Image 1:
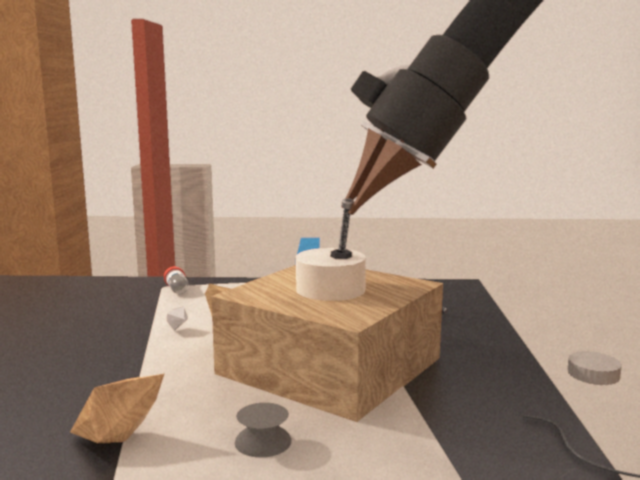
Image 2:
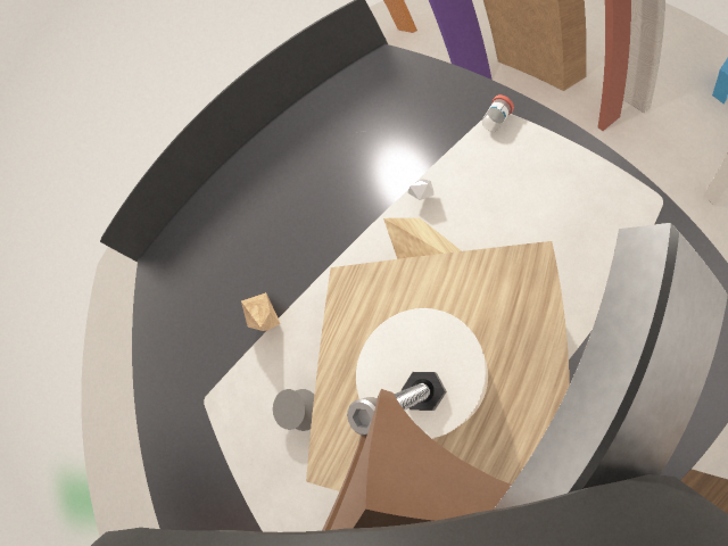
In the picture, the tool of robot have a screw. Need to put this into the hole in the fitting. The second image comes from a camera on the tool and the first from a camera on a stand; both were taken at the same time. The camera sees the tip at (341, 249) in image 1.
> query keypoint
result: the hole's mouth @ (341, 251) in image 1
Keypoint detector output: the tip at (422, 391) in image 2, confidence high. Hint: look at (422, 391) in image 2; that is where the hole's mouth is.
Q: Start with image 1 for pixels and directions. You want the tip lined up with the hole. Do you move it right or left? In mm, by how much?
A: left, 0.6 mm
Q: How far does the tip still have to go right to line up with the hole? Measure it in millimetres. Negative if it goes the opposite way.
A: -0.6
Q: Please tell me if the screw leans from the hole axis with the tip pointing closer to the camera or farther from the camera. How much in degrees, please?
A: farther, 12°
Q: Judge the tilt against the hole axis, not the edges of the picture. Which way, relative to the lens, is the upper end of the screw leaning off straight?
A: Toward the lens
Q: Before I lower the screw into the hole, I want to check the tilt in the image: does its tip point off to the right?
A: No
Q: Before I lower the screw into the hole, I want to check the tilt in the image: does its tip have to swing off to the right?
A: Yes
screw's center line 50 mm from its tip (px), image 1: (348, 202)
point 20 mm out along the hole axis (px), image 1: (341, 231)
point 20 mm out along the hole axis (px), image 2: (410, 389)
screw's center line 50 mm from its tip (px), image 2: (364, 417)
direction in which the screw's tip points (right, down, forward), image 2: [0.54, 0.18, 0.82]
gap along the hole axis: 2.1 mm
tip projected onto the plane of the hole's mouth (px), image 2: (423, 391)
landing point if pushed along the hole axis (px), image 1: (341, 251)
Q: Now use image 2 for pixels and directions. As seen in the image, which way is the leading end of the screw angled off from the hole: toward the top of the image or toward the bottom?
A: top
